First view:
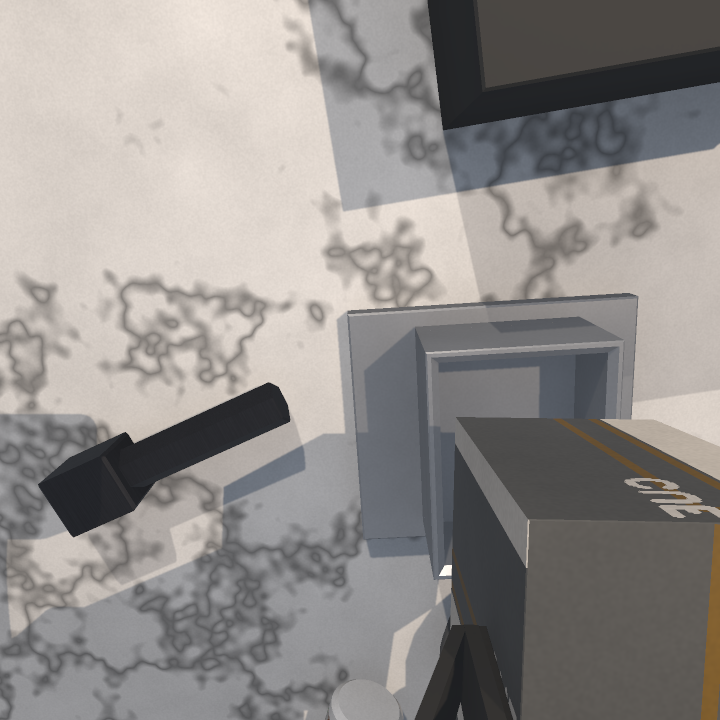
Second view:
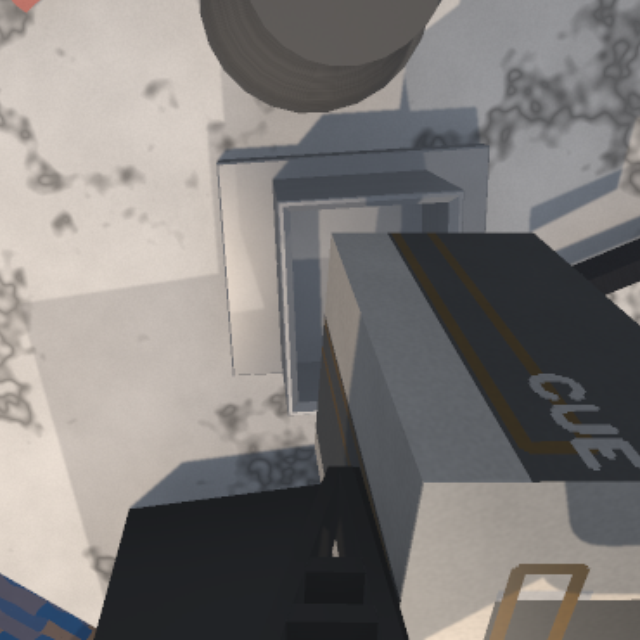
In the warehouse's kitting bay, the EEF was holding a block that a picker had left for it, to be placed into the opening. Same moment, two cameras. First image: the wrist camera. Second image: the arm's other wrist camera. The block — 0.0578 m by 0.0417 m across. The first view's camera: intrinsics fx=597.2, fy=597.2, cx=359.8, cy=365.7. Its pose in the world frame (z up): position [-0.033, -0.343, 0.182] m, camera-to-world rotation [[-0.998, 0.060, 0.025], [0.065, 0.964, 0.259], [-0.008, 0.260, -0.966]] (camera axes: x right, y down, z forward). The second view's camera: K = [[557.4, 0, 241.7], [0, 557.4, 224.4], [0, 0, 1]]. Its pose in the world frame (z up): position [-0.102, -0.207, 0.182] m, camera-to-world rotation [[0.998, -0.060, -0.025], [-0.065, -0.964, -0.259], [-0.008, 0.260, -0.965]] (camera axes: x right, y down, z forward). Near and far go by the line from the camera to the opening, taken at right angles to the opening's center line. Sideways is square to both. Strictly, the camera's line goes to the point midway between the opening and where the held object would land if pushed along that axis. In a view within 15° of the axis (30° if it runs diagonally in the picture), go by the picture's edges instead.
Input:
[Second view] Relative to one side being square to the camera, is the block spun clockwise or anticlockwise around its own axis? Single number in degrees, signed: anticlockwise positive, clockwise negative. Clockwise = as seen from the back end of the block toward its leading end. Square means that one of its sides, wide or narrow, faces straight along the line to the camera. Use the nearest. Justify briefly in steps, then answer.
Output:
Across its leading end, its midline runs from (321, 348) to (505, 348)
Square to the camera, that would run from (329, 382) to (503, 311)
So it's rolled about 28° clockwise
Answer: -28
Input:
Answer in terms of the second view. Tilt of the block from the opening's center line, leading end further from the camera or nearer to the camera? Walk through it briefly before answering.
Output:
If it were straight, the block would be seen about 32° from end-on
It's seen about 40° from end-on
Its back end leans 40 - 32 = 8° further from the camera, so its leading end points nearer to the camera
Answer: nearer
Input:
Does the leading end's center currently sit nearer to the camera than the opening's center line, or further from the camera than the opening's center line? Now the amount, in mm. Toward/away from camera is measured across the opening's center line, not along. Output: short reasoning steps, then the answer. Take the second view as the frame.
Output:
The second view: leading end at (413, 348), opening at (371, 310)
The first view: leading end at (548, 549), opening at (524, 467)
Let g be the gap along the axis, d the offset away from the second view's camera, and s the offset to the right in the second view
s ≈ 4.5 mm
In the second view it looks 11.6 mm out along the axis: 0.45 g + 0.89 d - 0.03 s = 11.6
In the first view it looks 17.5 mm out along the axis: 0.48 g - 0.88 d - 0.02 s = 17.5
Solving: g = 31.6 mm, d = -2.8 mm
Answer: 2.8 mm nearer
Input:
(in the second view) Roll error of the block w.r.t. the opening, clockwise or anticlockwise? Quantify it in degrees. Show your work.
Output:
Across its leading end, its midline runs from (321, 348) to (505, 348)
Matched to the opening, that would run from (321, 353) to (506, 342)
So it's rolled about 4° clockwise
Answer: 4 degrees clockwise
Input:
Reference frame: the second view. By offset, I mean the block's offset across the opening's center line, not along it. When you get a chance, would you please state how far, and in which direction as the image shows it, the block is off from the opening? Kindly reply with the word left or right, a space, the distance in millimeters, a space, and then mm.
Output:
right 4.5 mm
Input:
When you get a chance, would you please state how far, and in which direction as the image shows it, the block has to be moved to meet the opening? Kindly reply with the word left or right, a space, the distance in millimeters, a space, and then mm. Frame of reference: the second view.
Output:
left 4.5 mm
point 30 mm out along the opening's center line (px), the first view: (559, 526)
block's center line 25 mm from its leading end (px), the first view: (589, 607)
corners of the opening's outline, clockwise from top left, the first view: (439, 364), (611, 354), (601, 561), (445, 569)
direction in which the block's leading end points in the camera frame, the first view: [0.03, -0.10, 0.99]
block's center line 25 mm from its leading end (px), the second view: (453, 430)
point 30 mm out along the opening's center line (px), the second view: (399, 362)
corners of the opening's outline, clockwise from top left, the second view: (290, 213), (451, 203), (445, 398), (299, 406)
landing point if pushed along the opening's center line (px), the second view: (381, 294)
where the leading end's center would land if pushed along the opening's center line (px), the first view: (513, 483)
